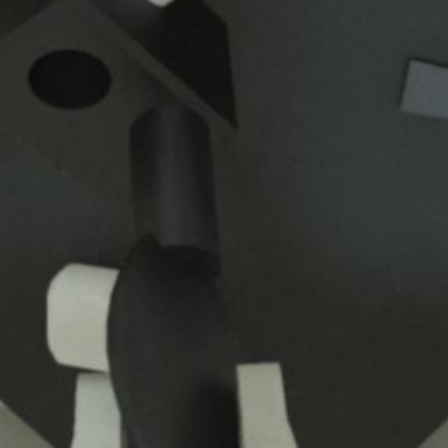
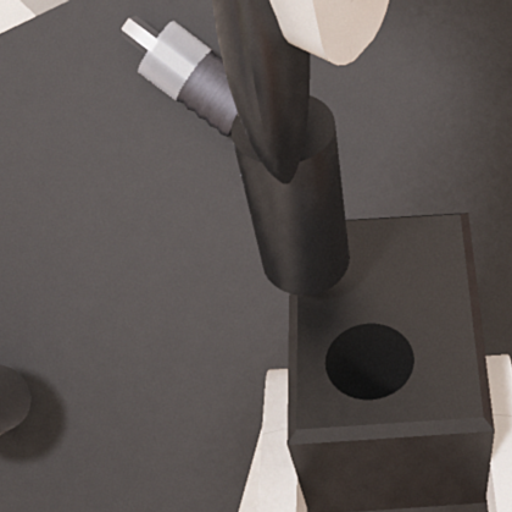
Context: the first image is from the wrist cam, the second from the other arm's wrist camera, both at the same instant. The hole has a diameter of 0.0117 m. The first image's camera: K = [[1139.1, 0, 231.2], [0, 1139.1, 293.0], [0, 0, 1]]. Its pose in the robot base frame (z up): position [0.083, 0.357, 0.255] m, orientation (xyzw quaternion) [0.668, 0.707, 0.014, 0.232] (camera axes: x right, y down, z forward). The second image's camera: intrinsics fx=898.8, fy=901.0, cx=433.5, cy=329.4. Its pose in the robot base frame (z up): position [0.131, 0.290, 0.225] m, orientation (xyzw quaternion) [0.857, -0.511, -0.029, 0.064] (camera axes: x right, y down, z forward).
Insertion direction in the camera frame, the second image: [0.00, 0.54, 0.84]
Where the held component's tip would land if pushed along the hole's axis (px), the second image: (311, 287)
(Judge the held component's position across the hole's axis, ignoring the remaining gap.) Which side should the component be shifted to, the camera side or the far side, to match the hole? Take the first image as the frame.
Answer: The camera side, 4.4 mm.
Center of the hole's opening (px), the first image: (70, 80)
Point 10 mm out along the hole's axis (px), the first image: (69, 133)
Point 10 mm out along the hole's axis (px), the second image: (364, 318)
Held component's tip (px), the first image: (169, 131)
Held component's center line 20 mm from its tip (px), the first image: (175, 245)
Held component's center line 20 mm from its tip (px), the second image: (288, 153)
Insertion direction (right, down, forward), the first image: [-0.07, -0.82, 0.57]
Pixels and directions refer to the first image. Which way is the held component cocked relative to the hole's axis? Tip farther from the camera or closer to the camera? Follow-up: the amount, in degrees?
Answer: 1 degree closer
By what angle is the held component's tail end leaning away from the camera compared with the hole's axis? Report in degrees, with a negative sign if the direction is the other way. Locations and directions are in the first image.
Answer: 1
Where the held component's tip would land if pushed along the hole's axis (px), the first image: (167, 102)
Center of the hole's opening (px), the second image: (369, 360)
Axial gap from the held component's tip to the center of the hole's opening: 5.7 mm
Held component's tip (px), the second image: (306, 262)
